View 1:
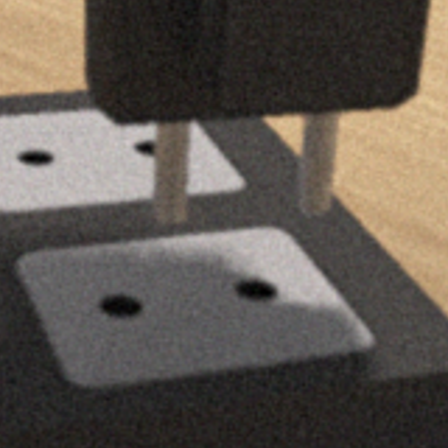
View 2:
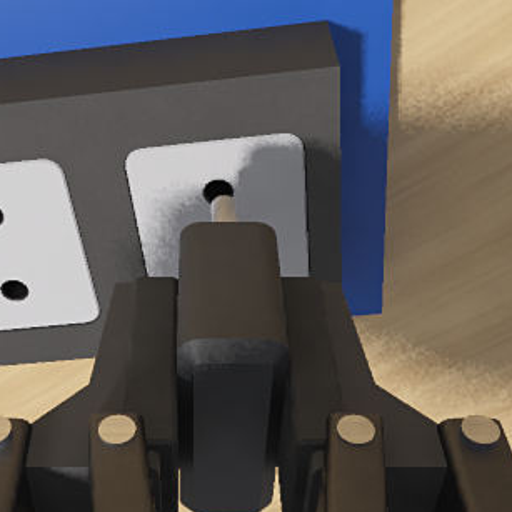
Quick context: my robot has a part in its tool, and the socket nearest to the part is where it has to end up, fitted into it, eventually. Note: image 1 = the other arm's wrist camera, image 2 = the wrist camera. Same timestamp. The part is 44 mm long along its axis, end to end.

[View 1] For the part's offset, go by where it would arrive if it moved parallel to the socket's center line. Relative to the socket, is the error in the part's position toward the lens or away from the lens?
Away from the lens

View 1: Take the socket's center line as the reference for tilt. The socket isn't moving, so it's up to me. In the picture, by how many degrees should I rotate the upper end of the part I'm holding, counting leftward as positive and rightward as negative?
-2.4°

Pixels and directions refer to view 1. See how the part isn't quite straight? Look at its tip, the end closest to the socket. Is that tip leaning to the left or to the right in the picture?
Right

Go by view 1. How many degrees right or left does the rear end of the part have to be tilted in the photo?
2.4° right.

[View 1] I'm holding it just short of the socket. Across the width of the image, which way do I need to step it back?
To the left.

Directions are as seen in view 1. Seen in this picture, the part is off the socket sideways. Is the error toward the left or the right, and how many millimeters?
Toward the right, 5.5 mm

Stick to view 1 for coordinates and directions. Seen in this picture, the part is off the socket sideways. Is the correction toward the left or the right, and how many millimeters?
Toward the left, 5.5 mm

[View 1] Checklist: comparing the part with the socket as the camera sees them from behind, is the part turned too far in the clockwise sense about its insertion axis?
Yes

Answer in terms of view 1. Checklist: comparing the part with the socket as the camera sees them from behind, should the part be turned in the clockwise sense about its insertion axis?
No

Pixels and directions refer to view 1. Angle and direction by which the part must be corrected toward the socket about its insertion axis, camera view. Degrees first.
7.0° counterclockwise
